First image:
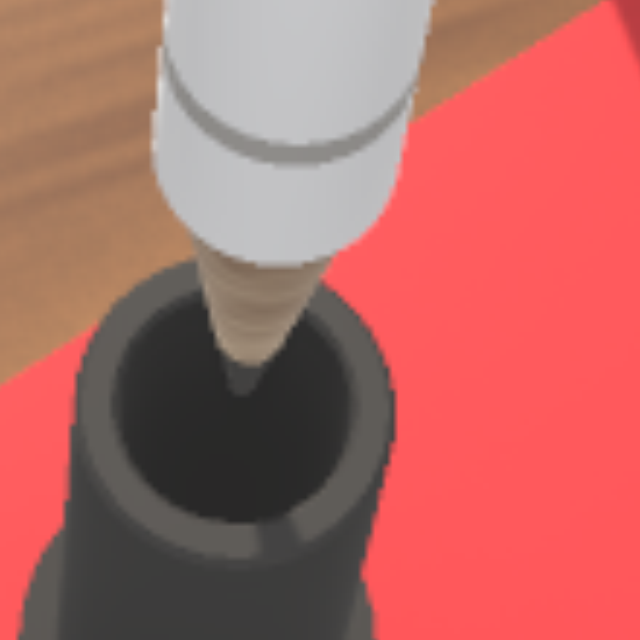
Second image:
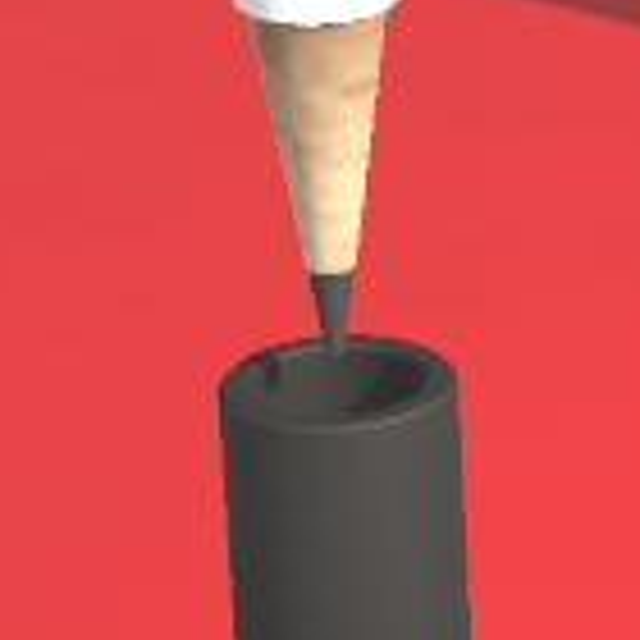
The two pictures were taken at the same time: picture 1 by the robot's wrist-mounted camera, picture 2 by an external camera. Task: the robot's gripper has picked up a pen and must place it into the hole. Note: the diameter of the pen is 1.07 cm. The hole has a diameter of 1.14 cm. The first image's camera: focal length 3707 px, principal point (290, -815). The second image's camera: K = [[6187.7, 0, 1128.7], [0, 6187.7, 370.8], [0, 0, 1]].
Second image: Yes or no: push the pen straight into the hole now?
Yes. It's lined up and straight, so guide it straight in.

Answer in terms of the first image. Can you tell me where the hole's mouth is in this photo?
(235, 403)

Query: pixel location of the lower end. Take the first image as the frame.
(241, 385)

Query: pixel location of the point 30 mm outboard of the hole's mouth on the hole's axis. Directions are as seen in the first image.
(281, 119)

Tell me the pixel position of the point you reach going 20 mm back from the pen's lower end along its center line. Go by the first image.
(268, 199)

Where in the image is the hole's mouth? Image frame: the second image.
(337, 379)

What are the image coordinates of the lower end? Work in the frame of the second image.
(335, 352)

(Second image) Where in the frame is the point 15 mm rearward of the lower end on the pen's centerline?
(324, 140)

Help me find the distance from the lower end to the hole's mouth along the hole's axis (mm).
2.0

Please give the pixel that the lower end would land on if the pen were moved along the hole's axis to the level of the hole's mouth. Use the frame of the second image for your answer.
(336, 380)

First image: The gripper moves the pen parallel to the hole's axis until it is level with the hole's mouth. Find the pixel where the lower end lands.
(238, 401)

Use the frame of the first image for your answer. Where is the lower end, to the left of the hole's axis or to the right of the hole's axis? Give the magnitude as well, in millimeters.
0.1 mm right
